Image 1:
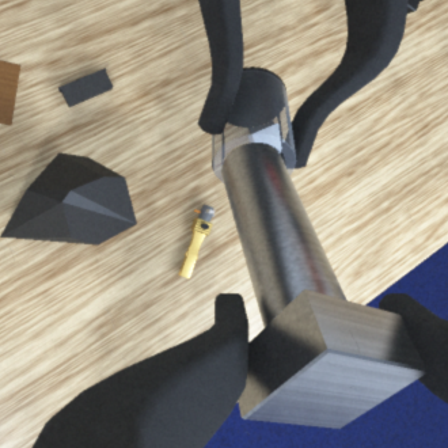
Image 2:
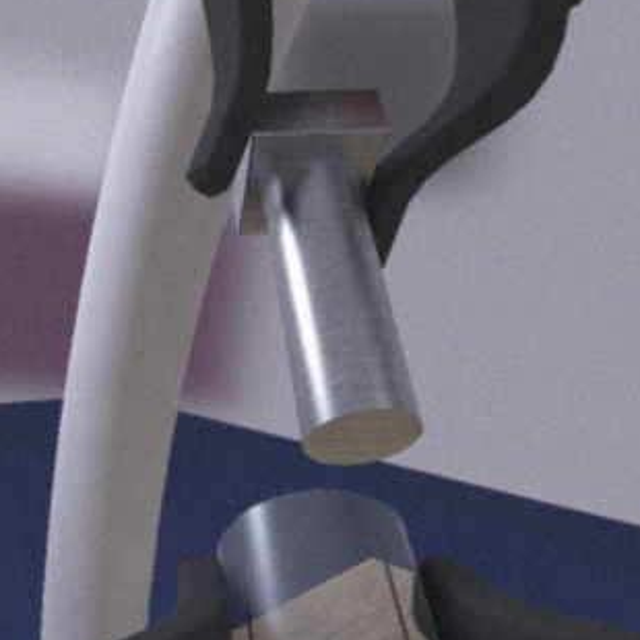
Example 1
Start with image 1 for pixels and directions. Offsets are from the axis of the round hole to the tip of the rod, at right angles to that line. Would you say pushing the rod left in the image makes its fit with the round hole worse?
Yes
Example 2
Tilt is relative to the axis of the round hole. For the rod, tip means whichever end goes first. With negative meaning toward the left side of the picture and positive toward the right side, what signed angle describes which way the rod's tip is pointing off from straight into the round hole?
-10.4°
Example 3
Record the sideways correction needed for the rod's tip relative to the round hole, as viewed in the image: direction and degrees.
Right, 10.4°
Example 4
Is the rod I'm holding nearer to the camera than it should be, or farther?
It's nearer than it should be.
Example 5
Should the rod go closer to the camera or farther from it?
Farther
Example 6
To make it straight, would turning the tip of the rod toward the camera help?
Yes
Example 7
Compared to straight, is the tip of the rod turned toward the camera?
No
